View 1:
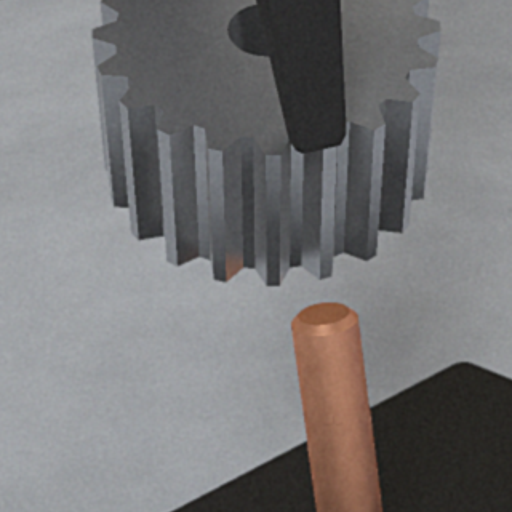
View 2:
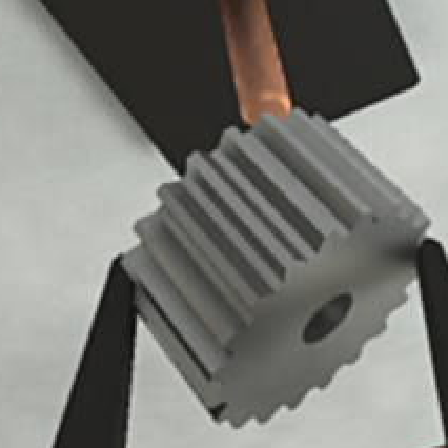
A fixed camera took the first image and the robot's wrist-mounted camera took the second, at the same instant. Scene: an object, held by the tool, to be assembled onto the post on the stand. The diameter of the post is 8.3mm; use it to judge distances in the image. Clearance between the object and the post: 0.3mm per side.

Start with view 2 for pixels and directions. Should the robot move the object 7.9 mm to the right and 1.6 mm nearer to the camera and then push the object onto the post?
No. Tilt the object's back end 27° to the left and 4° nearer to the camera, pivoting on its leading end. Then make that move, and slide it straight on.
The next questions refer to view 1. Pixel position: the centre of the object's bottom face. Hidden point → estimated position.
(267, 161)
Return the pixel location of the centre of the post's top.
(323, 313)
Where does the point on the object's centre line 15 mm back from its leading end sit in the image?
(267, 72)
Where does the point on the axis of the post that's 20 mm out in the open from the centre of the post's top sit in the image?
(303, 161)
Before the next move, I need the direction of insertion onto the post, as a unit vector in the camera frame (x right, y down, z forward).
[0.12, 0.93, 0.35]
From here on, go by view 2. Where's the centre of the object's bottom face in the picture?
(236, 216)
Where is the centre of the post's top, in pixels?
(267, 113)
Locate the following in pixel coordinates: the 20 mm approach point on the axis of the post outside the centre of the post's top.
(289, 208)
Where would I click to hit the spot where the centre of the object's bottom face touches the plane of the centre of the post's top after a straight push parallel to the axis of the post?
(221, 130)
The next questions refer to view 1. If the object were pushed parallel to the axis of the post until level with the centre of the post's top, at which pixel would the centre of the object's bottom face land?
(286, 295)
